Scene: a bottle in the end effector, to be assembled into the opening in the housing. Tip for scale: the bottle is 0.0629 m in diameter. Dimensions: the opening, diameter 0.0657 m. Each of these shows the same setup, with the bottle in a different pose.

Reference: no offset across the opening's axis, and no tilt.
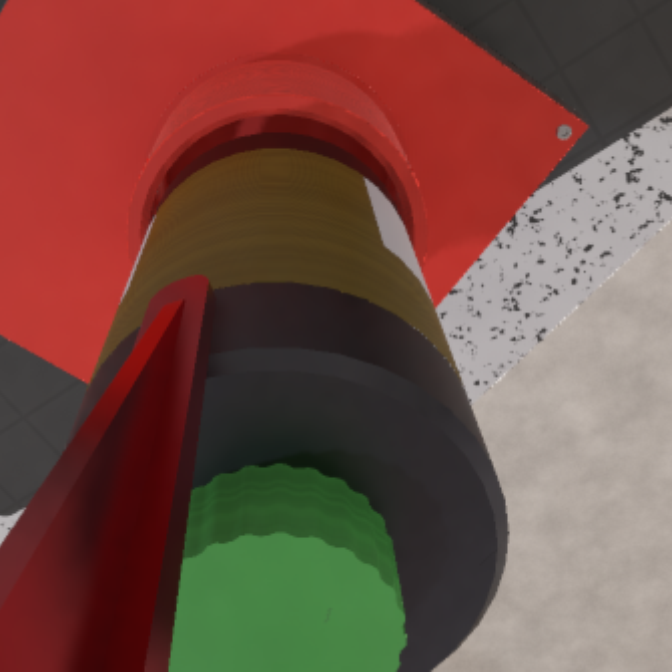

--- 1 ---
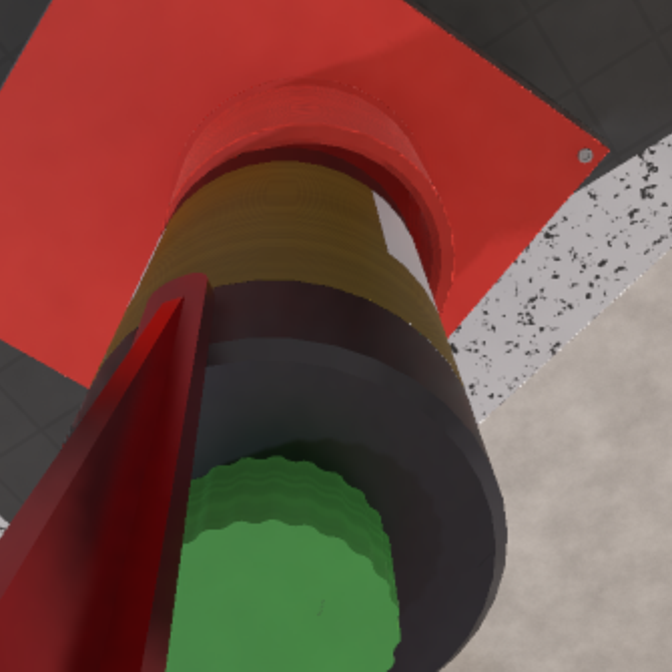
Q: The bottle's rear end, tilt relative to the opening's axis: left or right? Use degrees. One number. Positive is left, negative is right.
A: 1.6

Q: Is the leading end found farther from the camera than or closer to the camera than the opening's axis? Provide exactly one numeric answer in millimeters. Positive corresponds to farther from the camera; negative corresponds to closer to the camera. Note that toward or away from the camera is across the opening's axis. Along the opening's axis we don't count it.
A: -4
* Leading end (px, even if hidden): (286, 268)
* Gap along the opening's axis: 7 mm

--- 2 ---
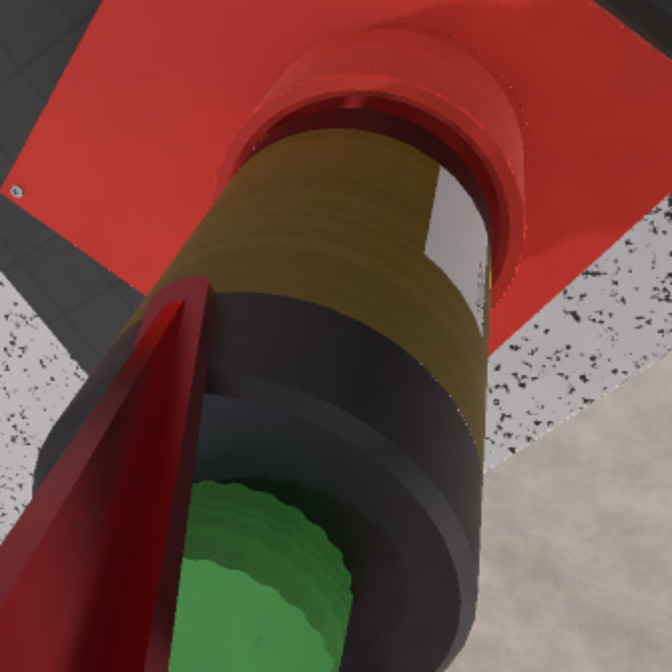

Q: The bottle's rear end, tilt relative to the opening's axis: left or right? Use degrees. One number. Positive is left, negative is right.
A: 0.0

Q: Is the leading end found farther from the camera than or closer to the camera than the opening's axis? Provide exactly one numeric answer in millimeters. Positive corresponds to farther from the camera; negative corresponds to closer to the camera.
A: -1
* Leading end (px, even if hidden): (357, 229)
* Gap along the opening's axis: 4 mm

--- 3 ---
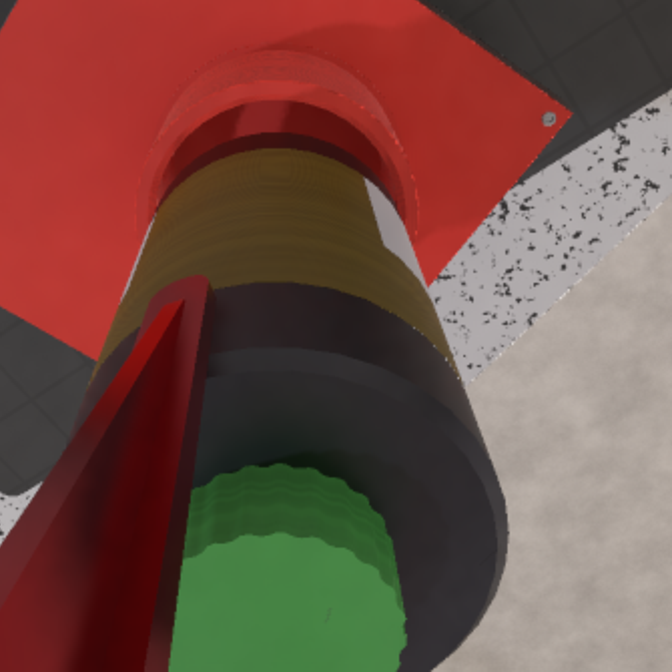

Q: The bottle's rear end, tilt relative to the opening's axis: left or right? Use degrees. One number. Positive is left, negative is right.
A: 0.0

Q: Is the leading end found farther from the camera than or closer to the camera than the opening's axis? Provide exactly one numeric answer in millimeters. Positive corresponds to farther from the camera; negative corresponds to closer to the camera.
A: 0
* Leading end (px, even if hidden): (276, 252)
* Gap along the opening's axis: 21 mm

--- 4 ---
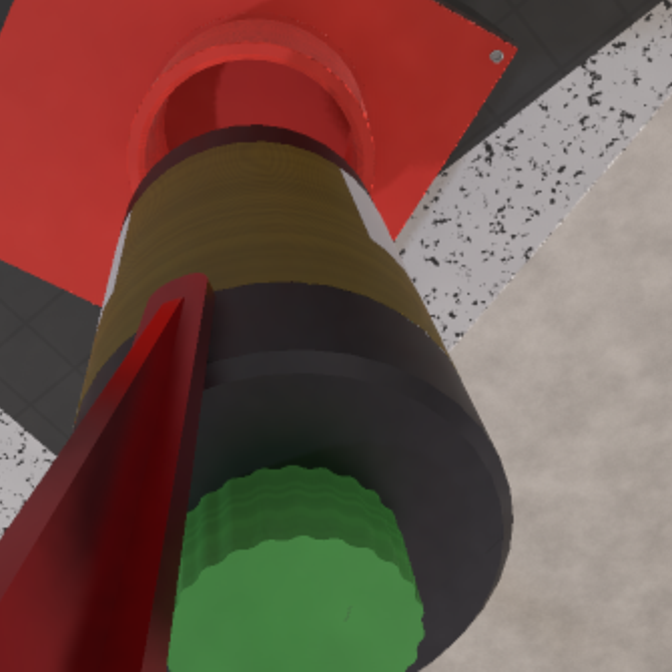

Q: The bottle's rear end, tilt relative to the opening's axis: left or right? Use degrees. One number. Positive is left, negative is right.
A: -5.8

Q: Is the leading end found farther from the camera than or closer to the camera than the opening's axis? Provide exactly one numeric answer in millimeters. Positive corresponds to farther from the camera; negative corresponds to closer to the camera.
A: 1
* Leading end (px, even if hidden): (251, 245)
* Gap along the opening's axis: 55 mm

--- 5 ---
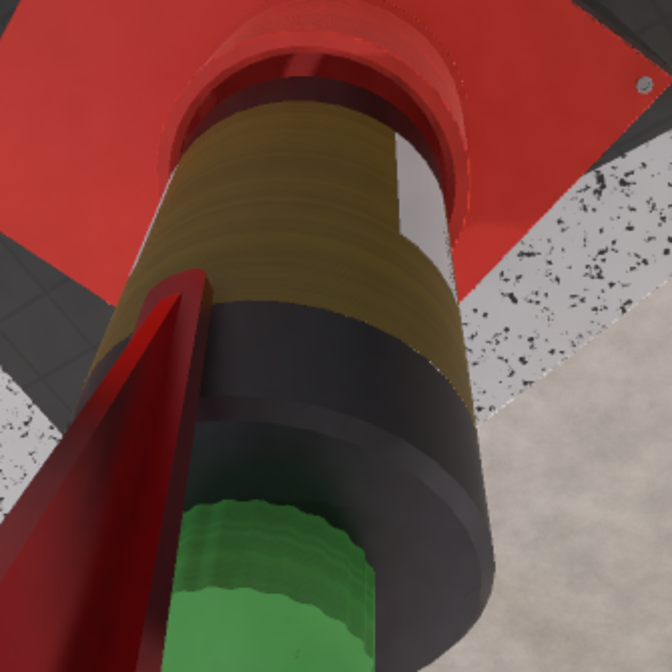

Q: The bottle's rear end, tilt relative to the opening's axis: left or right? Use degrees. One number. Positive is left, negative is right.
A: -4.9

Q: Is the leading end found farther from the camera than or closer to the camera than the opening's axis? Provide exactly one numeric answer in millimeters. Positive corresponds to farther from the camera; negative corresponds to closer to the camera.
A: 0
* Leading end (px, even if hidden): (307, 195)
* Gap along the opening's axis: 4 mm

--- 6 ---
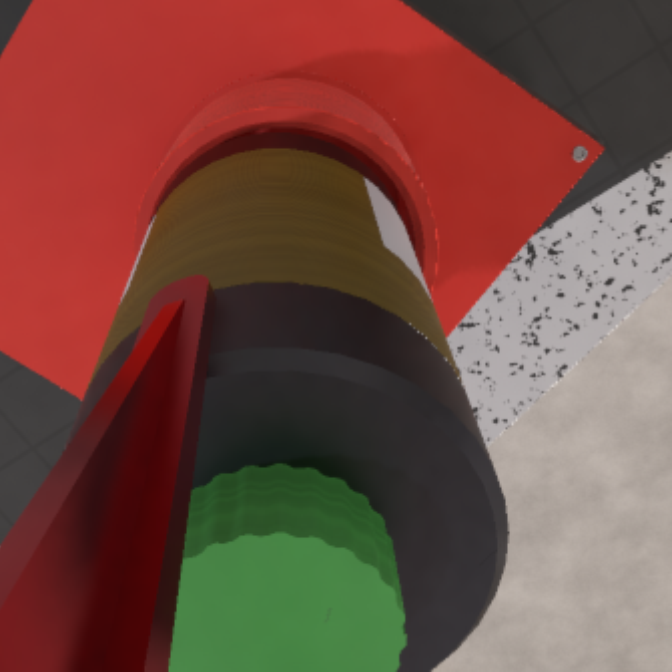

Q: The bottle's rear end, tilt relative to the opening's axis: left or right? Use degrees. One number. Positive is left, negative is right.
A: -2.0

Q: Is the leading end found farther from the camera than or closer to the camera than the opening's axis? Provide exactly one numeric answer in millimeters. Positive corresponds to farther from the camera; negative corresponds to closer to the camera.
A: -2
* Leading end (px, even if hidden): (276, 252)
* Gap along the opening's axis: 3 mm

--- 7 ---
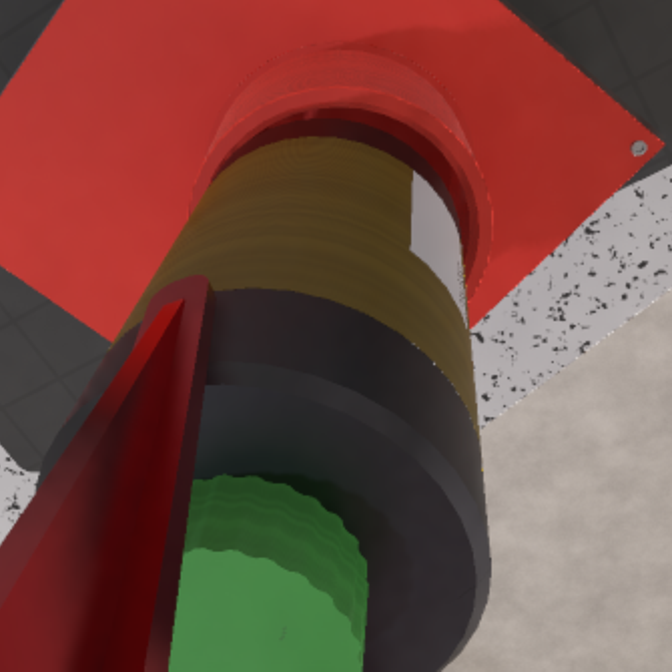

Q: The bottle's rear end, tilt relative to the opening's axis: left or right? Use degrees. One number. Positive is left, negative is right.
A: 5.0

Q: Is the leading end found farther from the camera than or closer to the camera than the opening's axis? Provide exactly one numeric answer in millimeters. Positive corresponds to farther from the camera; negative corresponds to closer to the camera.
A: -2
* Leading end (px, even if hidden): (328, 238)
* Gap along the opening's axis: 6 mm
